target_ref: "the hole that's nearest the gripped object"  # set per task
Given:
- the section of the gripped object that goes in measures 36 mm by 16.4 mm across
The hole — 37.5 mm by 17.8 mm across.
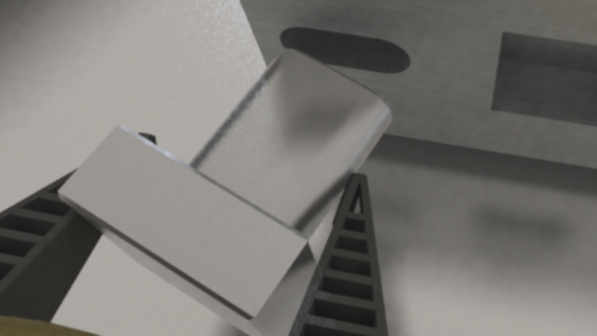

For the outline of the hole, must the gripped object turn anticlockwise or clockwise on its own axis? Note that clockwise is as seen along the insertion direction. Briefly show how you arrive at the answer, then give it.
Across its leading end, its midline runs from (287, 55) to (390, 112)
Matched to the hole, that would run from (287, 57) to (390, 110)
So it's rolled about 3° clockwise
Answer: anticlockwise

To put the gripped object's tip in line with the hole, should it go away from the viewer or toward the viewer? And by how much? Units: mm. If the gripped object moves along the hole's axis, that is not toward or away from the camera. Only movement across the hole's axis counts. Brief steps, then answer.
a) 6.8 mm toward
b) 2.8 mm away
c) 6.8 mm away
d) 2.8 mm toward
Leading end at (337, 83), hole at (344, 51)
Gap along the axis ≈ 11.8 mm
Pushed straight in, it lands at (347, 46)
Its miss has a component of 5.1 px toward the viewer
Scale that way ≈ 1.84 px/mm
Offset = 5.1 / 1.84 = 2.8 mm
Answer: b

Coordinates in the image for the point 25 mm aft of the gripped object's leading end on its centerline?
(283, 155)

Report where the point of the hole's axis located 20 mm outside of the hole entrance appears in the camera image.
(327, 113)

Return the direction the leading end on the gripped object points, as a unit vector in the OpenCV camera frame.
[0.51, -0.77, 0.39]

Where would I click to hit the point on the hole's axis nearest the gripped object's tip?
(334, 87)
